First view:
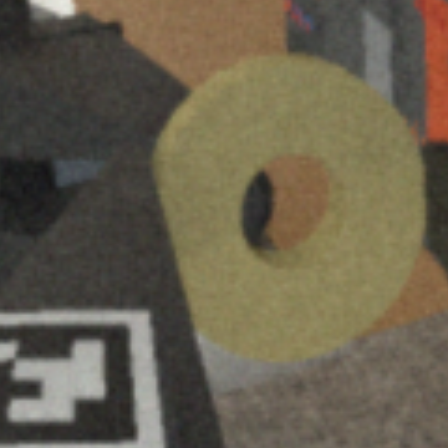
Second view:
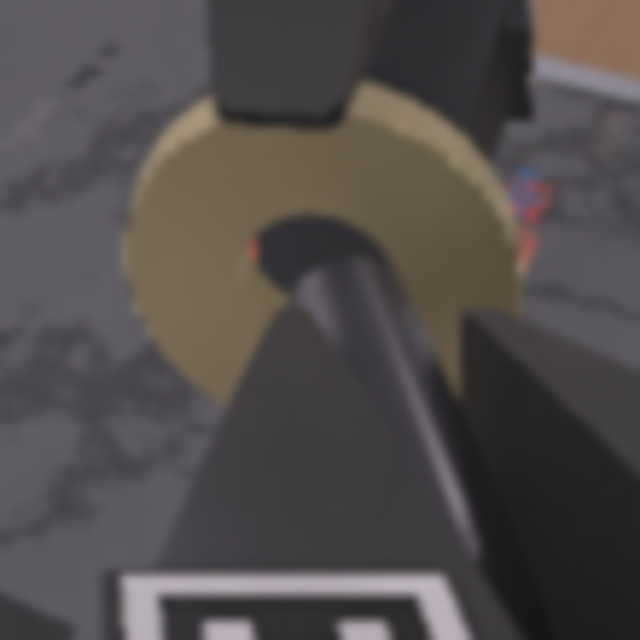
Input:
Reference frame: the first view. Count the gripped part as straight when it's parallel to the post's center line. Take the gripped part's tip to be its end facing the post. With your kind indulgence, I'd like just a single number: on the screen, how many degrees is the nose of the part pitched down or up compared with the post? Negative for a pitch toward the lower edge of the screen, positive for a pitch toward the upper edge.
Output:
+19°
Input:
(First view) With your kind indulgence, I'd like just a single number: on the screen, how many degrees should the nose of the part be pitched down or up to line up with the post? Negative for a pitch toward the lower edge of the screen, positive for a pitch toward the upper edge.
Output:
-19°
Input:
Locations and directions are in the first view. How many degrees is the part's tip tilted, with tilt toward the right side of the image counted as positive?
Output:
-8°
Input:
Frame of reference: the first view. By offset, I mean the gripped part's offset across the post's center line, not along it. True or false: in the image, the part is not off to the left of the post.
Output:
True
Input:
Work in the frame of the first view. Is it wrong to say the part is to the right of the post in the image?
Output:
No
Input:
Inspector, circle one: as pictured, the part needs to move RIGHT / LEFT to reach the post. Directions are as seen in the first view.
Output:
Left
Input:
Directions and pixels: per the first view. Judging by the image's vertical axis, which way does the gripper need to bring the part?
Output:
Down
